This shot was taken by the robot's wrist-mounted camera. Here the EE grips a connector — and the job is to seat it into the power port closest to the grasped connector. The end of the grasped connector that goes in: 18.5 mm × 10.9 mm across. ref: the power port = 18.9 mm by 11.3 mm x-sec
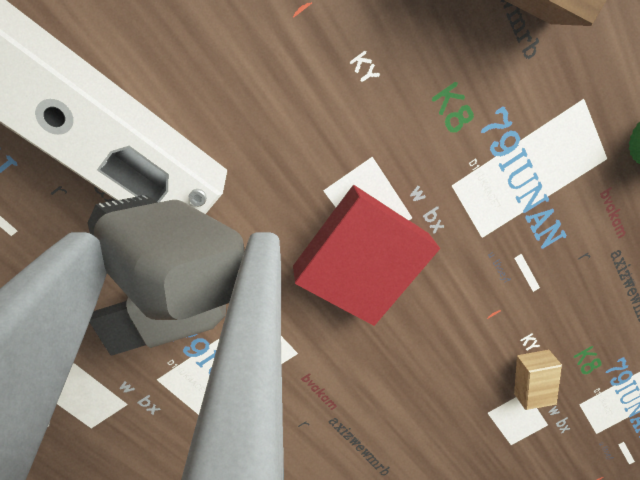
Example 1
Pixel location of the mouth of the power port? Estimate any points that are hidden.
[137, 175]
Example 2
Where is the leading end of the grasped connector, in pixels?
[124, 218]
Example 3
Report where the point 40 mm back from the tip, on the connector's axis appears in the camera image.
[188, 268]
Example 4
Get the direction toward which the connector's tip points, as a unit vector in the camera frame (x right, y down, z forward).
[-0.63, -0.29, 0.72]
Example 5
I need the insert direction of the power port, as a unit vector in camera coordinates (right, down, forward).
[-0.12, -0.43, 0.89]
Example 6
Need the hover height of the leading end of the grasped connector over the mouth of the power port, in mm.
24.0 mm
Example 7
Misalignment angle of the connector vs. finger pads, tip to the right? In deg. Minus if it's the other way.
-39
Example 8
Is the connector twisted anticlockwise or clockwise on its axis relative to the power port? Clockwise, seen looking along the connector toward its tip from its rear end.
Anticlockwise
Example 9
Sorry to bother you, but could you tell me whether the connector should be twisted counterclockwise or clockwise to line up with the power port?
Clockwise
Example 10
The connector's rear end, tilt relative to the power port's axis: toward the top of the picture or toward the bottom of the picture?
Up
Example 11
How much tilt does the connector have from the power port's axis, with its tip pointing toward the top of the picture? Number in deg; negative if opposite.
-3
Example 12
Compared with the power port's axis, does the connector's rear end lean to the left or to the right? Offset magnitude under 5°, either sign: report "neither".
Right
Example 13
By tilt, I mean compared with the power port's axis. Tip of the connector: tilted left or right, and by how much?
Left by 33°
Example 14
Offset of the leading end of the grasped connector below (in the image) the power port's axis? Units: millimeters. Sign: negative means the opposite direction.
4.4
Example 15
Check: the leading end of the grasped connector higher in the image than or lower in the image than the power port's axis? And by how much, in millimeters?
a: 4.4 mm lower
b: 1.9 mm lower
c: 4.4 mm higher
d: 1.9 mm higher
a
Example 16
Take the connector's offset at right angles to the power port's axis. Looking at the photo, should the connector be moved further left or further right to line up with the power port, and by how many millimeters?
Further left, 1.2 mm
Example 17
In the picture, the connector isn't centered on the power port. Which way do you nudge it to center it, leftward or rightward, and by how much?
Leftward, 1.2 mm
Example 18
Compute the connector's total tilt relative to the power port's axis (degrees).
33°
